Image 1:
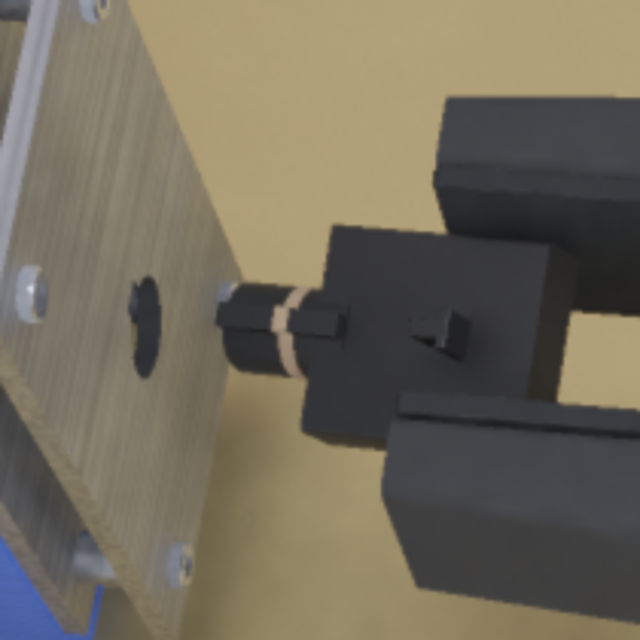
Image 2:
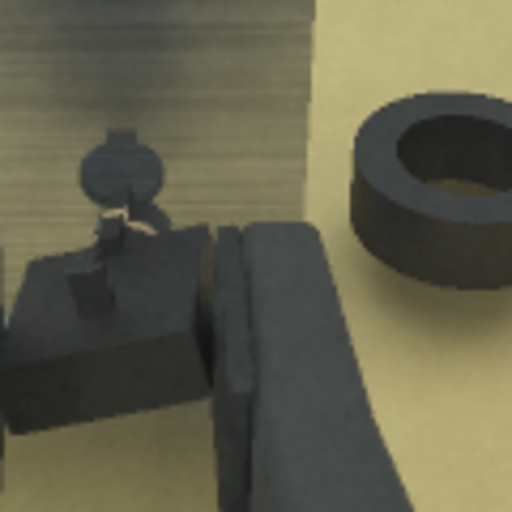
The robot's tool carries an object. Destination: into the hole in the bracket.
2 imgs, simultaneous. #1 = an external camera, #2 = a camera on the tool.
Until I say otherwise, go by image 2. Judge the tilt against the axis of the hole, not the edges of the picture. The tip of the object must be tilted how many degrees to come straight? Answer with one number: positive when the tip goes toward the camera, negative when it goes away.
+12°
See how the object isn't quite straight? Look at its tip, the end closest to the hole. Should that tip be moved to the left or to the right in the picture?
Left
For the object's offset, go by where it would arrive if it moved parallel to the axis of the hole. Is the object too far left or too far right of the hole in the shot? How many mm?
Right, 1.3 mm
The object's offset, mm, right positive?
1.3 mm
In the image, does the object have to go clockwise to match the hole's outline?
Yes.
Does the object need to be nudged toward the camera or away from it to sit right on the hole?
Toward it
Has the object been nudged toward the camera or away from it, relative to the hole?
Away from it
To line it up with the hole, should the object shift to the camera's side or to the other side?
the camera's side
